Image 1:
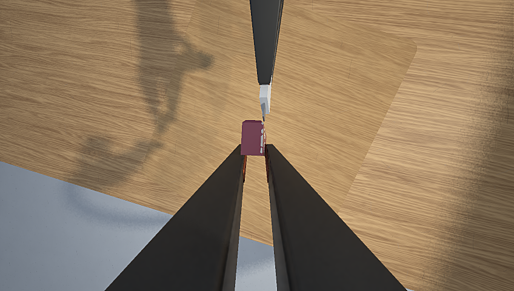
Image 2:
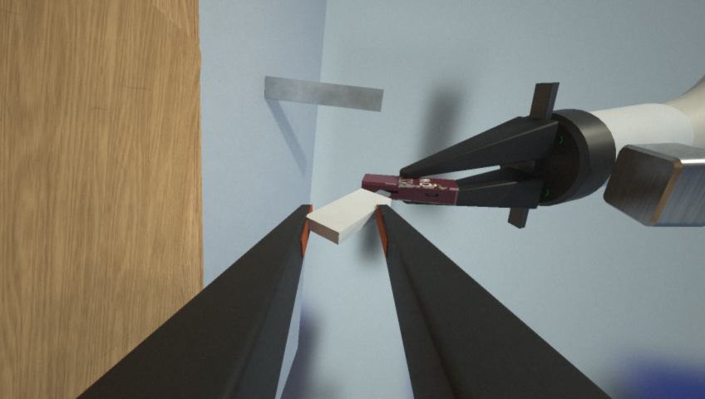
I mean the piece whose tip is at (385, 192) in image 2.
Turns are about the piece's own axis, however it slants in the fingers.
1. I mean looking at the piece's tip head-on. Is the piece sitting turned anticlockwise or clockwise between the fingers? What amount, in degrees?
6° anticlockwise
